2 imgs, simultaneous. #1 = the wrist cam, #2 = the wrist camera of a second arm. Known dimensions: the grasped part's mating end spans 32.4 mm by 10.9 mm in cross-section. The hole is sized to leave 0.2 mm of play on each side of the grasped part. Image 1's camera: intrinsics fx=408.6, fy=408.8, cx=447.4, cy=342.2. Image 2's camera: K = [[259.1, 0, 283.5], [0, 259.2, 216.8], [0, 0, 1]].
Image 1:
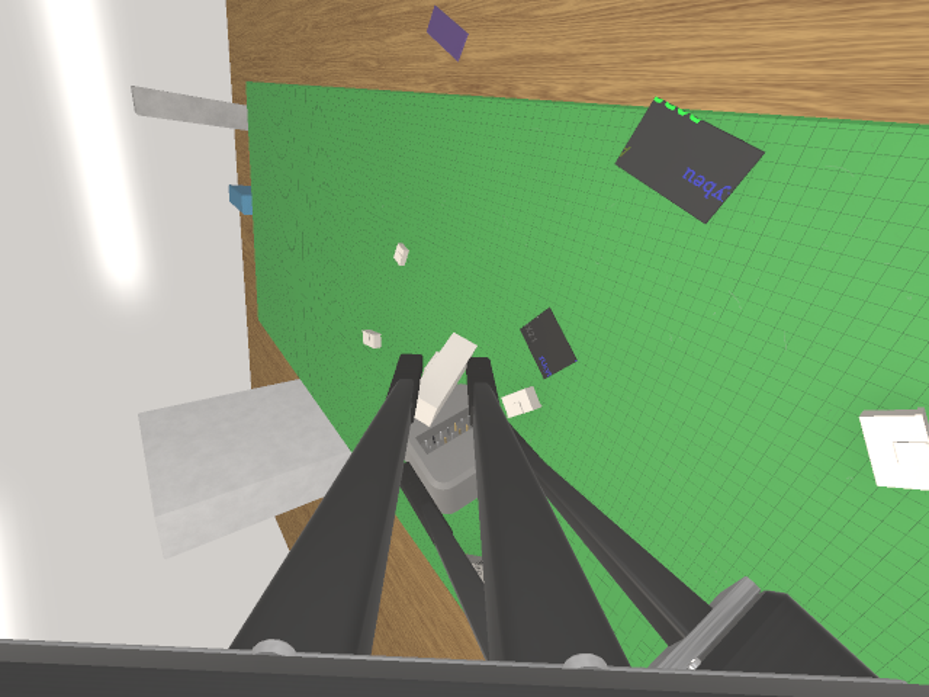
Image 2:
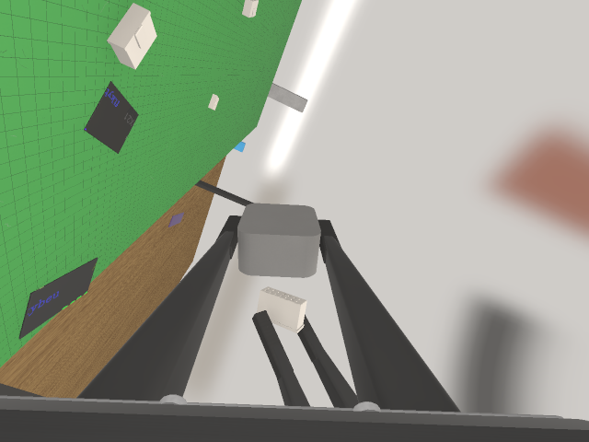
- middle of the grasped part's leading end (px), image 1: (437, 390)
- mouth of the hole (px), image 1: (450, 428)
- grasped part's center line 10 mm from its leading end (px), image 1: (441, 379)
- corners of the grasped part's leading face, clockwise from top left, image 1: (444, 358), (465, 370), (429, 427), (406, 413)
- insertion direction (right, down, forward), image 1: [0.06, 0.71, 0.70]
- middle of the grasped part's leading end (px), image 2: (283, 295)
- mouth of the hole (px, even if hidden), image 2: (279, 256)
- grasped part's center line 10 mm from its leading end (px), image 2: (281, 308)
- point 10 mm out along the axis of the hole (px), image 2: (279, 269)
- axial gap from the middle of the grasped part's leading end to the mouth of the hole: 32 mm
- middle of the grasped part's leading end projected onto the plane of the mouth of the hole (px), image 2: (285, 256)
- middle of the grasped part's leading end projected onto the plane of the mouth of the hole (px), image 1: (442, 431)
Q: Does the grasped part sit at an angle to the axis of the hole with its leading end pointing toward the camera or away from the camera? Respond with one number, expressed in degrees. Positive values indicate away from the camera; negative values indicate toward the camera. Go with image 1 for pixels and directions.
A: +13
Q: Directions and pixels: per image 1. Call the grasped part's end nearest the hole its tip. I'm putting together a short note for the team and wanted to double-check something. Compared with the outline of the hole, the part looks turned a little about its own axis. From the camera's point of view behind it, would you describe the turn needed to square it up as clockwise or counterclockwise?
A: Clockwise
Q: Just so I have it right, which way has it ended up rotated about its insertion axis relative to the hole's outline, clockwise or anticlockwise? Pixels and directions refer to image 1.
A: Anticlockwise
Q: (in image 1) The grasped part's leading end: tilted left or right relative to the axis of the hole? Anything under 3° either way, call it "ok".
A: left
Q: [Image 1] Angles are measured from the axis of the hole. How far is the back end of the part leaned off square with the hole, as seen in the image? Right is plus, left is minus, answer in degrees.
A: 13°
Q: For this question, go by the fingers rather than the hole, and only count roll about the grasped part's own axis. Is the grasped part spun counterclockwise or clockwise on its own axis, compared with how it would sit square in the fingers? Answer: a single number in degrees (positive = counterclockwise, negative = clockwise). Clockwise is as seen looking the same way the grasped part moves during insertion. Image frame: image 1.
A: -27
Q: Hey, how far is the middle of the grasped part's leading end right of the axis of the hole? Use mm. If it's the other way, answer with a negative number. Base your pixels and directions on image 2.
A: +4
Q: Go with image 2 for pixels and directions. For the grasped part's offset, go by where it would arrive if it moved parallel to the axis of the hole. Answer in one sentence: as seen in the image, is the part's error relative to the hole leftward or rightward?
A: Its error is rightward.
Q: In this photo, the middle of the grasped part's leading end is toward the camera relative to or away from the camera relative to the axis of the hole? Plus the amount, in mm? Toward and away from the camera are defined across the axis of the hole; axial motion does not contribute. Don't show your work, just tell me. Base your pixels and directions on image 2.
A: 1 mm away
